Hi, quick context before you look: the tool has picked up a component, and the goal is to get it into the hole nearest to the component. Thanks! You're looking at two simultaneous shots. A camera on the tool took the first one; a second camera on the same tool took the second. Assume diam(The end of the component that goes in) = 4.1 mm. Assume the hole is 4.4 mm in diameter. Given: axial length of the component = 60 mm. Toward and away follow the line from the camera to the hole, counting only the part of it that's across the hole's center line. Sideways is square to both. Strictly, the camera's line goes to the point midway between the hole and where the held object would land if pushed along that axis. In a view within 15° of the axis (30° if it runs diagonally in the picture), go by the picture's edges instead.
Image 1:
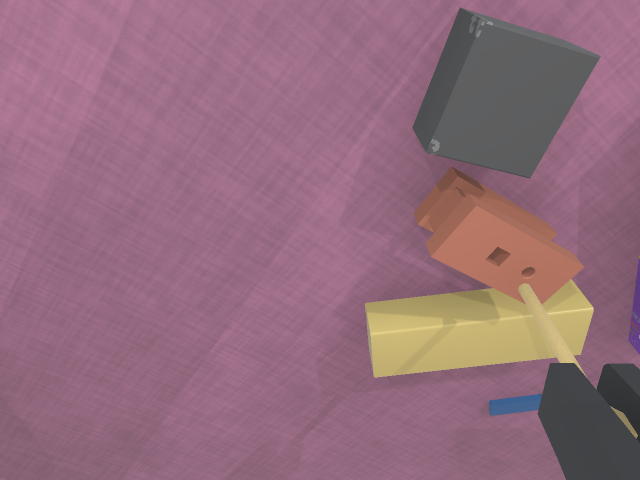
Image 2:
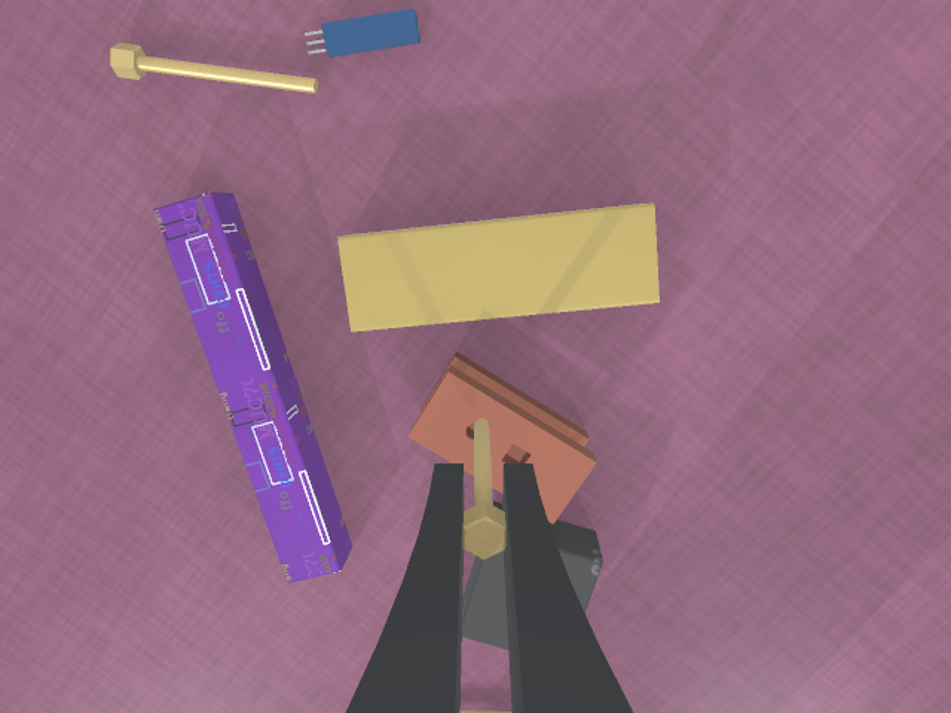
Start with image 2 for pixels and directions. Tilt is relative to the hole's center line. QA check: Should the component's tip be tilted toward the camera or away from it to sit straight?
The tip should be tilted 3° away from the camera.
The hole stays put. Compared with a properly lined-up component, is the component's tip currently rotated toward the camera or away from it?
The tip is rotated 3° toward the camera.
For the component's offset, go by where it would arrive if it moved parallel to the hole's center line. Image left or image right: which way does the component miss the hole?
Image right
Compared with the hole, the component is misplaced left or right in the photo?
Right
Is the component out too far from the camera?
No
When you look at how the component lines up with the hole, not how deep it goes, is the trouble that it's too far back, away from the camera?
No
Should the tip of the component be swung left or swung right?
It should be swung right.
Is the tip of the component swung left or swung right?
It's swung left.
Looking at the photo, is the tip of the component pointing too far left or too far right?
It's pointing too far left.
